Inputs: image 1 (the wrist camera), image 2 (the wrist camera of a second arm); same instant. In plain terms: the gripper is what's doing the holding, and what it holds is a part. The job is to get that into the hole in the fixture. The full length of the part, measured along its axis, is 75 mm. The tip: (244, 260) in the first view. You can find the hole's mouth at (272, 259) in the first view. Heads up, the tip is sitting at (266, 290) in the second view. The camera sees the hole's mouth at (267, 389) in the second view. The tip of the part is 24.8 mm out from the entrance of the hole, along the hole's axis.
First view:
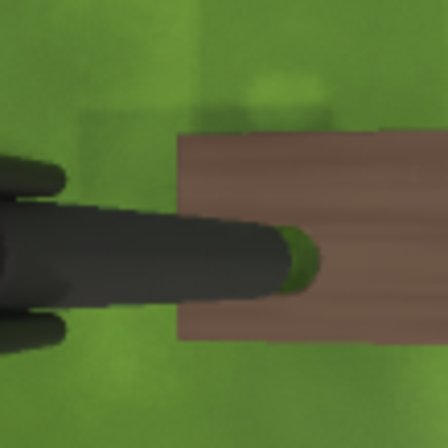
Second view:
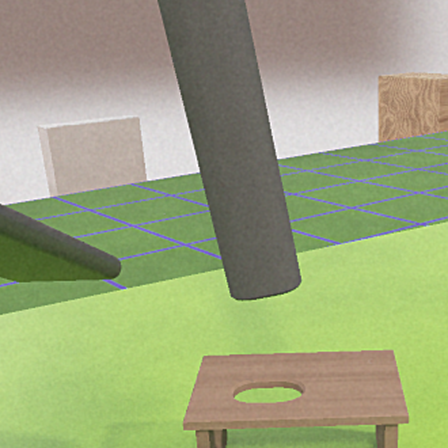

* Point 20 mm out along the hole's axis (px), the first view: (244, 259)
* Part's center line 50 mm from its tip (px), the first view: (76, 257)
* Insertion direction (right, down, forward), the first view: [0.17, 0.00, 0.98]
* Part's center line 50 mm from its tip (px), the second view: (212, 52)
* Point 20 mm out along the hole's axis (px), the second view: (262, 310)
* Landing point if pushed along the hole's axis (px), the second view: (272, 389)
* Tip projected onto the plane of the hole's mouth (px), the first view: (279, 260)
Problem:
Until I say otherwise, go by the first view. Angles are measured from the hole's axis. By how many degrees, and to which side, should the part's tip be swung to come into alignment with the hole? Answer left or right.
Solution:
9 degrees, left
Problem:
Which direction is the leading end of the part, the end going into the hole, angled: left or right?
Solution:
right
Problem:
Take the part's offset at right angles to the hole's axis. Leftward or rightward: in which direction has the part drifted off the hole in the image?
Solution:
Rightward
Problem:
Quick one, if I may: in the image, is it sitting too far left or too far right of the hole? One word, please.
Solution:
right
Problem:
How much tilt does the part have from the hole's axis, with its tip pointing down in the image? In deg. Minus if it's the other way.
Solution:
1
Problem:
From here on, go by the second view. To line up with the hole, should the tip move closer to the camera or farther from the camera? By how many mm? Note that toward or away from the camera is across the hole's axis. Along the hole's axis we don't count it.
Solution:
0 mm
